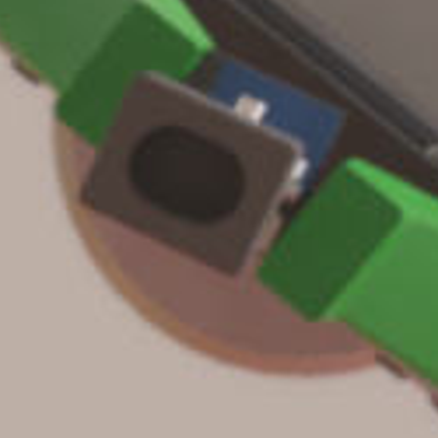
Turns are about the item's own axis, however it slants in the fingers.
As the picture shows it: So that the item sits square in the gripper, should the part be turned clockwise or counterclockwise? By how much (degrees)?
clockwise, 13°

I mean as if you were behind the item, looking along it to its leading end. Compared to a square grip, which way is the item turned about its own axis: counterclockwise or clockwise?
clockwise

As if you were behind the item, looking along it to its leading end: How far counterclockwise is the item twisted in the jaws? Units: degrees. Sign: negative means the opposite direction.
-13

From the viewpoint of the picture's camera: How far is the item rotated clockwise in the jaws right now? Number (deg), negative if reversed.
-13

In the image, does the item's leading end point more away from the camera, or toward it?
toward
